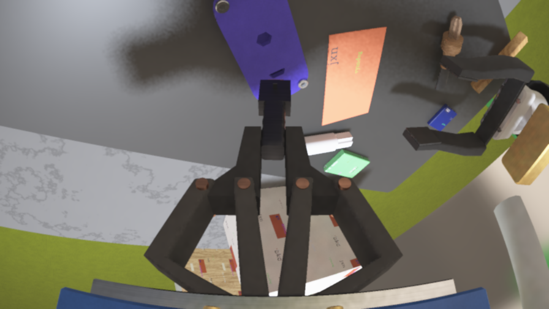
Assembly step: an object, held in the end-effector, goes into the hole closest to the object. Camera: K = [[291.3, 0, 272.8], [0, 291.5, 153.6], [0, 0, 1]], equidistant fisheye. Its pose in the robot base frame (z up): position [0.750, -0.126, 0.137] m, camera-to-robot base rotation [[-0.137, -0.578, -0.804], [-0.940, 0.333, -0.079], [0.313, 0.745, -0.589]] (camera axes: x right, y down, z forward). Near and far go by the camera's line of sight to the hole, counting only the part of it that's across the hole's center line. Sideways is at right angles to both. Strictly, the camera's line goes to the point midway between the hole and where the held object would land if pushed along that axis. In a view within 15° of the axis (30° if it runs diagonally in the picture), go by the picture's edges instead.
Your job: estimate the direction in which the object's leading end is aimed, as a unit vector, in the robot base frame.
[-0.09, -0.33, -0.94]

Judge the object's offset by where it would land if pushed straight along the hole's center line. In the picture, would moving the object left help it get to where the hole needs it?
No

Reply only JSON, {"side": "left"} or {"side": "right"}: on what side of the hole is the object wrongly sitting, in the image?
{"side": "left"}

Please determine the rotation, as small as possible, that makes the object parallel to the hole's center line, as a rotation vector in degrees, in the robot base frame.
[19, -5, 0]
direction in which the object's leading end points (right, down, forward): [0.03, -0.76, 0.65]

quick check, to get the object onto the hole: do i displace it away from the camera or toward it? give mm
away from the camera, 5 mm
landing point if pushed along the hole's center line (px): (269, 71)
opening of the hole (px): (277, 73)

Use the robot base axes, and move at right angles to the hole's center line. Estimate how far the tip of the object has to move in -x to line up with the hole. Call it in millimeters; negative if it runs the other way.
4

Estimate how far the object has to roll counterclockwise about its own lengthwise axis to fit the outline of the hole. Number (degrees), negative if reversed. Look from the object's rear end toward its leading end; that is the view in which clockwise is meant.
18

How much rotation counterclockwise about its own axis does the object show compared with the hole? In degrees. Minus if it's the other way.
-18

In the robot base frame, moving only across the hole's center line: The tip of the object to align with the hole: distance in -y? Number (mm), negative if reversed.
4
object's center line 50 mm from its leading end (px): (272, 152)

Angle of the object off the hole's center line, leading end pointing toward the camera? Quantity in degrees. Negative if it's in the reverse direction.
-11
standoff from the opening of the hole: 10 mm
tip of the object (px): (275, 81)
